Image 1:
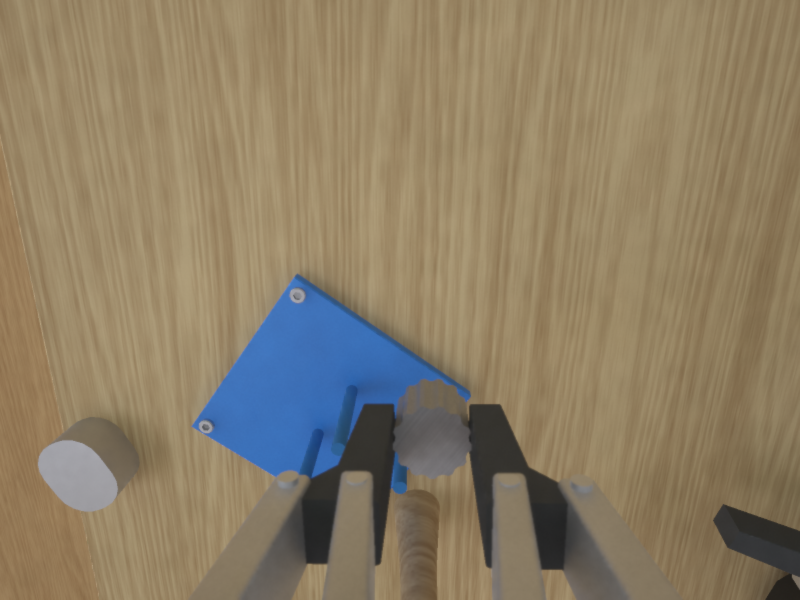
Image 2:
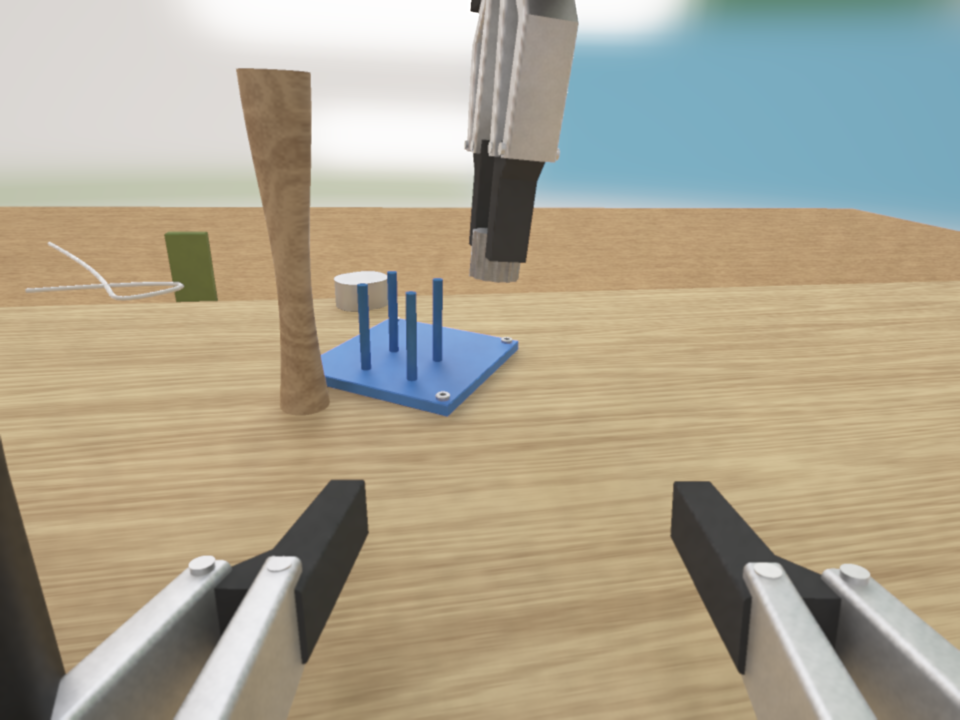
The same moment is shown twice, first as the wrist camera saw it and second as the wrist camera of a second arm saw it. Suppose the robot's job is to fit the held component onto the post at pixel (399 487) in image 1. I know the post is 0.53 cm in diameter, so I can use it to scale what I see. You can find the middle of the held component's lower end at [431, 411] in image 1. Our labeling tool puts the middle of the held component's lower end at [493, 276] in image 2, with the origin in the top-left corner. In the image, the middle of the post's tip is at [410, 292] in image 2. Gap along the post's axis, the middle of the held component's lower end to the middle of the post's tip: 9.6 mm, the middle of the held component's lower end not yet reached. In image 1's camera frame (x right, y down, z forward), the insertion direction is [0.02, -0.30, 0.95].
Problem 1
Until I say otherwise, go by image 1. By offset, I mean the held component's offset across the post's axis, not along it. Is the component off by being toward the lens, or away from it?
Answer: Toward the lens, 36.7 mm.
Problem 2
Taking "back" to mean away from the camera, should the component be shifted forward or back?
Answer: back
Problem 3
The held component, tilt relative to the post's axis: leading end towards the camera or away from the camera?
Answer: away
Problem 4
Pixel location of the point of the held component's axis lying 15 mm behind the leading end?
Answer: [431, 433]
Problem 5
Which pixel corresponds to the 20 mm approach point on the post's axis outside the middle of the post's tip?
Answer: [398, 527]
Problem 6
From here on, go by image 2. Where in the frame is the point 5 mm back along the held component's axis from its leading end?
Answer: [494, 266]
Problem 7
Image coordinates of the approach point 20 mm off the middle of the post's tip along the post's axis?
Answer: [410, 250]
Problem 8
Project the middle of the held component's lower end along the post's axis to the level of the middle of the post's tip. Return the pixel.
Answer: [492, 296]
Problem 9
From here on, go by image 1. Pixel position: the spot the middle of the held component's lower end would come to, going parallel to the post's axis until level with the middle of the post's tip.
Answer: [430, 397]
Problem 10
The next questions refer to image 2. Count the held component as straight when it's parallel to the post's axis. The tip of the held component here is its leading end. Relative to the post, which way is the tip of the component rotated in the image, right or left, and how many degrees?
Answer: Left, 3.6 degrees
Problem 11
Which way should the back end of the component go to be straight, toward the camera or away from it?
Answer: Toward the camera, by 3.0°.
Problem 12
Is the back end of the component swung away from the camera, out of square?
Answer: Yes
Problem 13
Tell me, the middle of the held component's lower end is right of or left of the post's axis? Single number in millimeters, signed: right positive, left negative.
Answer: 38.2
